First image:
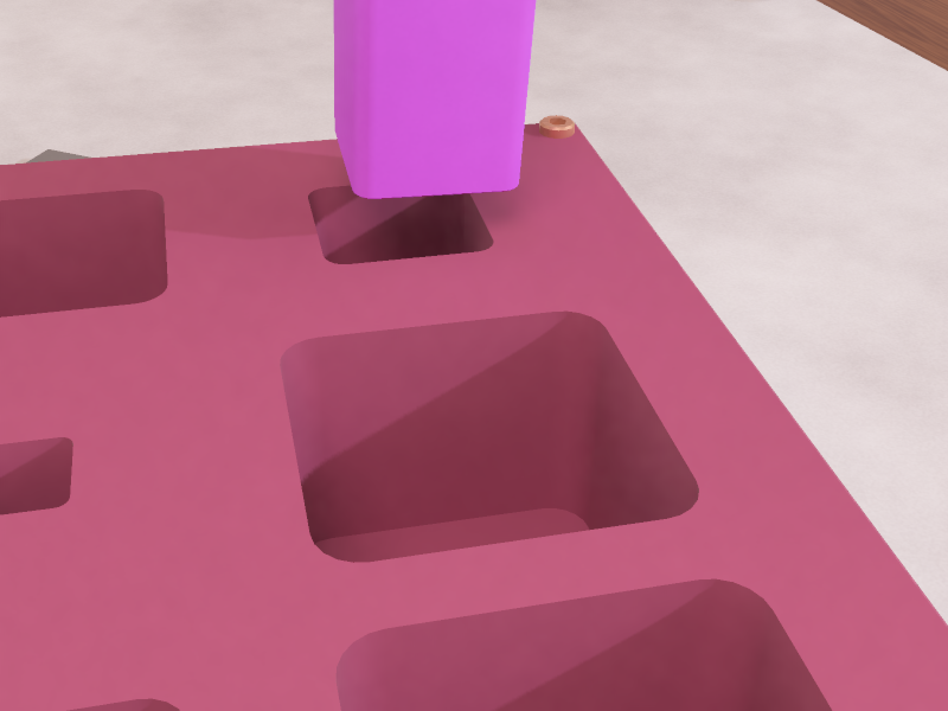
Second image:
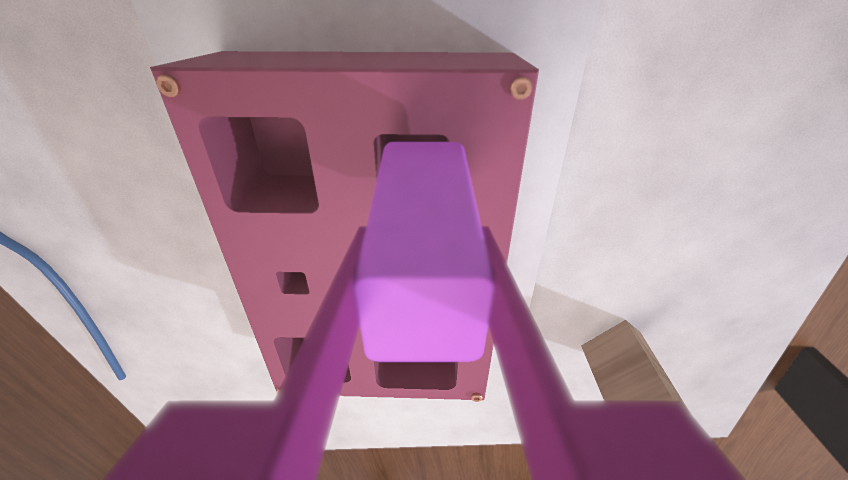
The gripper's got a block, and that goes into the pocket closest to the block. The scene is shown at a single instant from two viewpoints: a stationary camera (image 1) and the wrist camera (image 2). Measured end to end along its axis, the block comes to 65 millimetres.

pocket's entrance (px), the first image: [398, 218]
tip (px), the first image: [424, 156]
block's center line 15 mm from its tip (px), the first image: [427, 71]
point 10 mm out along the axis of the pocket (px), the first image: [396, 164]
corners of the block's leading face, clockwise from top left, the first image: [332, 123], [484, 116], [523, 191], [355, 201]
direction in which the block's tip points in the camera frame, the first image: [-0.06, 0.80, 0.60]
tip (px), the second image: [423, 178]
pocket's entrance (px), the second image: [412, 170]
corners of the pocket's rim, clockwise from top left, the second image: [372, 133], [450, 134], [447, 203], [378, 202]
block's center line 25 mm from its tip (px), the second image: [423, 217]
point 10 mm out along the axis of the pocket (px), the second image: [410, 181]
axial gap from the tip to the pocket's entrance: 10.3 mm
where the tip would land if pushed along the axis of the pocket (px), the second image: [424, 167]
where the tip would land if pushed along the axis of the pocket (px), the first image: [424, 211]

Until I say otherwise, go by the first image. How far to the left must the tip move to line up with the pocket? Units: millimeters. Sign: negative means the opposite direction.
4.5

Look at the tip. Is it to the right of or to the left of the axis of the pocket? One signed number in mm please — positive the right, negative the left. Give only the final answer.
4.5

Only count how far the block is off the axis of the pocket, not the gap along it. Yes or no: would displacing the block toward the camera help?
Yes

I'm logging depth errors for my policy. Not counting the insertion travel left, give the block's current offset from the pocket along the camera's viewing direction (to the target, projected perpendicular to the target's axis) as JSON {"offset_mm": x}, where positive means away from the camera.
{"offset_mm": 2.4}

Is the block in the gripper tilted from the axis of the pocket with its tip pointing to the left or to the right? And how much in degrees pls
2 degrees left

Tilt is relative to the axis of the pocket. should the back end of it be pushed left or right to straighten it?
left

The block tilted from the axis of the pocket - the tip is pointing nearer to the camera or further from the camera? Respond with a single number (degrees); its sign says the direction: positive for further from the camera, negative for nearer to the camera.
3

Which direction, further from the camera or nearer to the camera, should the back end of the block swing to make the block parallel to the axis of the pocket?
further
